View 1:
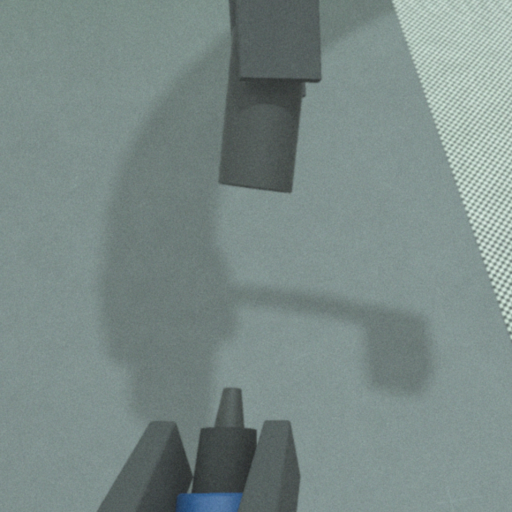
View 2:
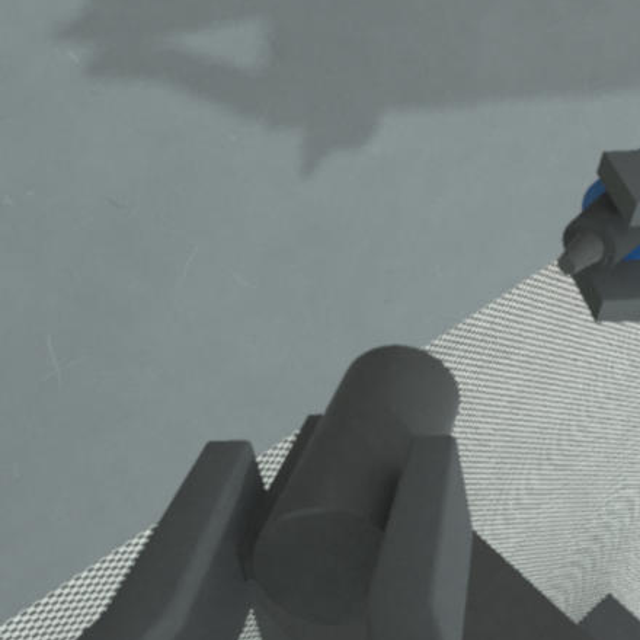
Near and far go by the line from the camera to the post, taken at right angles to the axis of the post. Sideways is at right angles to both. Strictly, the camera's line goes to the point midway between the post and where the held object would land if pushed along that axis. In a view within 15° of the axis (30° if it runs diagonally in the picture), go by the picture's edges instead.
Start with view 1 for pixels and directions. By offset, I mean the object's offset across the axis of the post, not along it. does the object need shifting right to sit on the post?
no
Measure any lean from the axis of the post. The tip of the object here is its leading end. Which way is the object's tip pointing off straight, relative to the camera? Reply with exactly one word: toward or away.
away
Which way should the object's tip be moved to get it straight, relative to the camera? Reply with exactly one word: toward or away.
toward
